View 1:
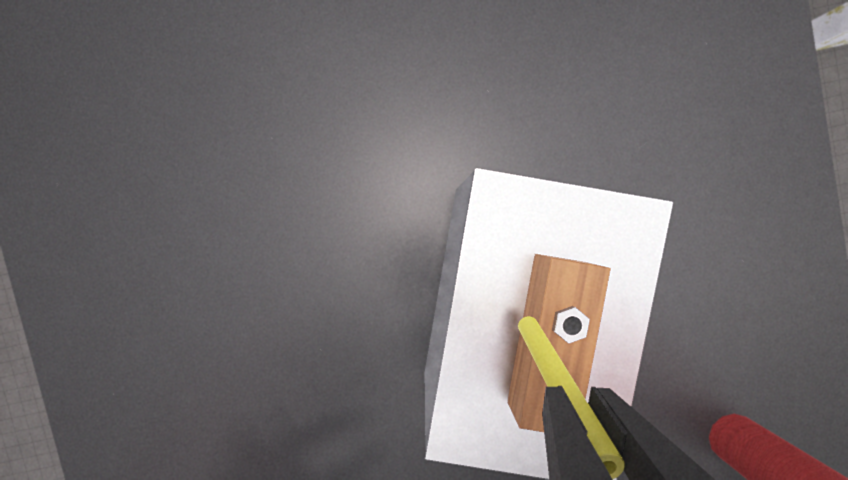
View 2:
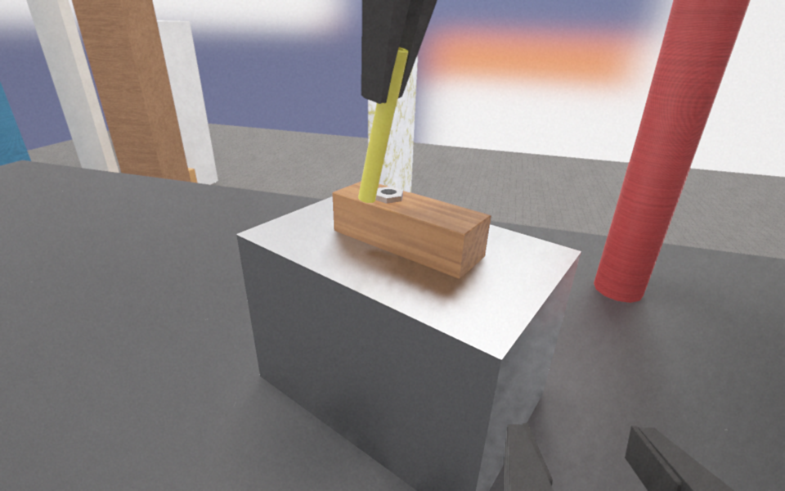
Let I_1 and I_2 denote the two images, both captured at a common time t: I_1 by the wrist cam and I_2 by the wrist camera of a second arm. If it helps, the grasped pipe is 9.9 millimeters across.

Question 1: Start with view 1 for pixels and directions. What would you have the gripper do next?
Tilt the grasped pipe's rear end 13° up in the image, pivoting on its tip. Move the grasped pipe 24.3 mm right and 1.3 mm down in the image. Then push it straight in.
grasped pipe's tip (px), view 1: (527, 325)
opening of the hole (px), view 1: (572, 325)
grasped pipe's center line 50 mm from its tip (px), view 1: (566, 394)
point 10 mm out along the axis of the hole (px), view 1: (581, 331)
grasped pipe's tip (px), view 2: (366, 198)
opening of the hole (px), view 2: (388, 191)
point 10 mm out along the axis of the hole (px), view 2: (389, 176)
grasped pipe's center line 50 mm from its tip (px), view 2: (384, 111)
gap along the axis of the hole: 3.4 mm
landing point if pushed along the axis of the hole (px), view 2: (366, 204)
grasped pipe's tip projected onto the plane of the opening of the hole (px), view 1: (525, 323)

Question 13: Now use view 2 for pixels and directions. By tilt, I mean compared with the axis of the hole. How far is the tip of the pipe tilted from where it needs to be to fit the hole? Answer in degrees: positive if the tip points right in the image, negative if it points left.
-11°

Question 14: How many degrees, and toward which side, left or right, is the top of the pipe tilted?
11 degrees, right
